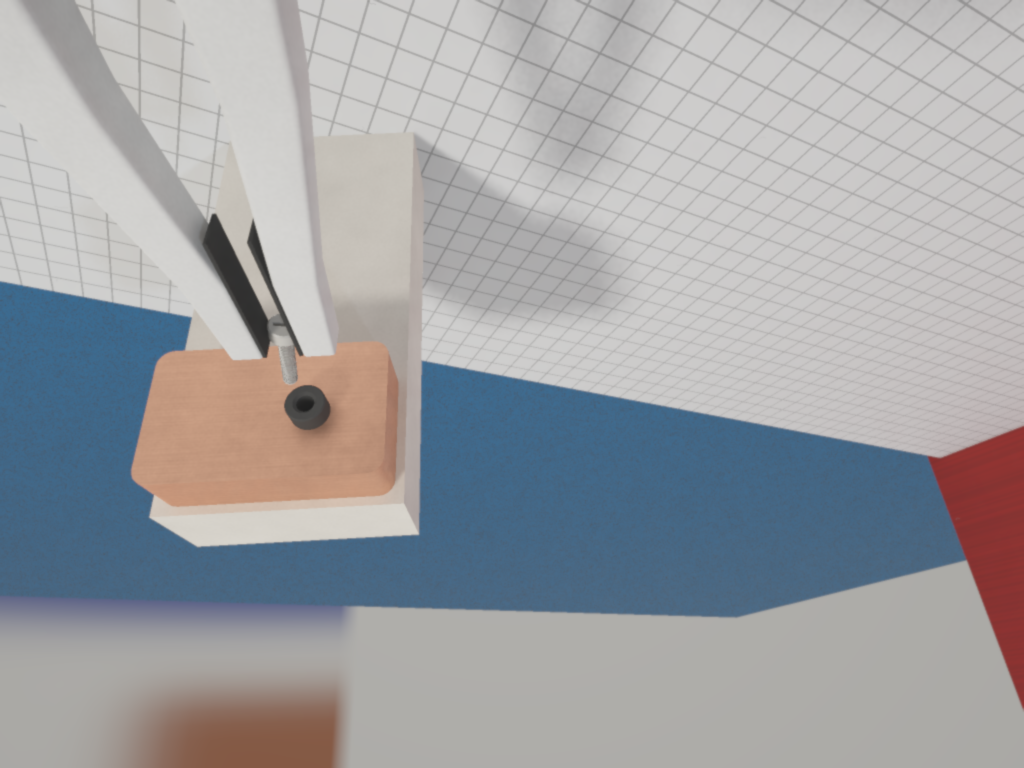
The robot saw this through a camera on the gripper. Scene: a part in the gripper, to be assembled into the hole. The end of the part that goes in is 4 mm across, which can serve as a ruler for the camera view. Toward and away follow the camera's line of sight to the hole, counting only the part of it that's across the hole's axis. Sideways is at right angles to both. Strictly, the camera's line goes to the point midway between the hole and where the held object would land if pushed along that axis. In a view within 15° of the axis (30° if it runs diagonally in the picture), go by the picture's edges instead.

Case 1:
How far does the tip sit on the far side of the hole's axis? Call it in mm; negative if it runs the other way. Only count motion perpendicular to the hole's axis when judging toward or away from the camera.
-1
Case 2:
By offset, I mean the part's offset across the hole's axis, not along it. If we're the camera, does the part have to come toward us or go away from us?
away from us
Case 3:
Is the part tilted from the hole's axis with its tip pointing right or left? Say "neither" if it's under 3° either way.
left
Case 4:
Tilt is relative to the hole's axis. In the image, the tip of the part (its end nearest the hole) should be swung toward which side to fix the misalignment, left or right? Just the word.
right
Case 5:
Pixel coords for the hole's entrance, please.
(304,402)
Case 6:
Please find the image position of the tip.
(290,378)
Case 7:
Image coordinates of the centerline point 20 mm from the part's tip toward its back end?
(285,336)
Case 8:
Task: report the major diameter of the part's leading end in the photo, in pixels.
15 px
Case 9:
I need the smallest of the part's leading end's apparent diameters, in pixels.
12 px
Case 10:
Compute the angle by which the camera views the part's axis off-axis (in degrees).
32°
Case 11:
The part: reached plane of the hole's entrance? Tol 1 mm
no
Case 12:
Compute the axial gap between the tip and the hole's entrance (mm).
16 mm
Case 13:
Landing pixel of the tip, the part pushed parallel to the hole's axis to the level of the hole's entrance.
(306,404)
